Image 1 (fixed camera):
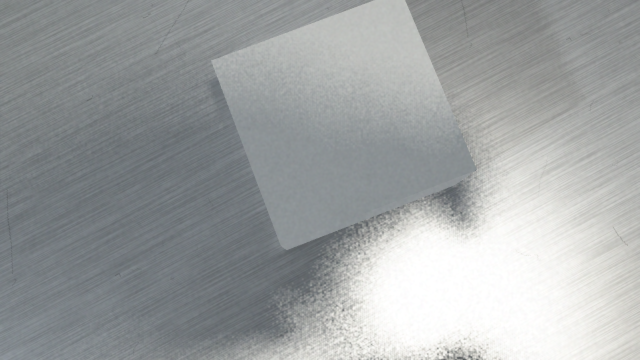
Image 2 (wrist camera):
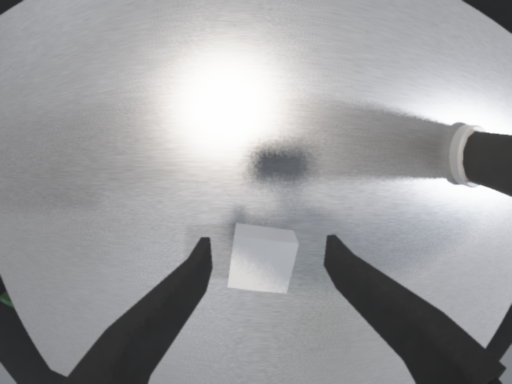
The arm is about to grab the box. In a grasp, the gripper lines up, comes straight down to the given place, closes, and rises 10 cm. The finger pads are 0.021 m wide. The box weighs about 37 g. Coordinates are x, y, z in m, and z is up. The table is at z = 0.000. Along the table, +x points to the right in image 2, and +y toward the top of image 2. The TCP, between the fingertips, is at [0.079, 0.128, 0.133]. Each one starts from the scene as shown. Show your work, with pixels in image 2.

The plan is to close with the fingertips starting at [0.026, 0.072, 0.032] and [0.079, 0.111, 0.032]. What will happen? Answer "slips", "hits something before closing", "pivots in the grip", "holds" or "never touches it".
Open fingertips: [209, 254] and [261, 219]
Their height above the table: 0.032 m
Way in: clear.
The fingers overlap it by 0.004 m from their tips.
They meet a corner or a slope.
That's too steep for friction to hold.
Answer: slips

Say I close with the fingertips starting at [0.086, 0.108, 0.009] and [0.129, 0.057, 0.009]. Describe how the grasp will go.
Open fingertips: [266, 215] and [303, 255]
Their height above the table: 0.009 m
Way in: clear.
The fingers overlap it by 0.026 m from their tips.
They meet a corner or a slope.
That's too steep for friction to hold.
Answer: It slips out as the fingers close.

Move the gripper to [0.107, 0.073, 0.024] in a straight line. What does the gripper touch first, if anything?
Path of the gripper's tip: [269, 253] to [286, 249]
Height above the table: 0.133 m to 0.024 m
After 0.113 m, a finger hits the box at [253, 241].
Answer: The box
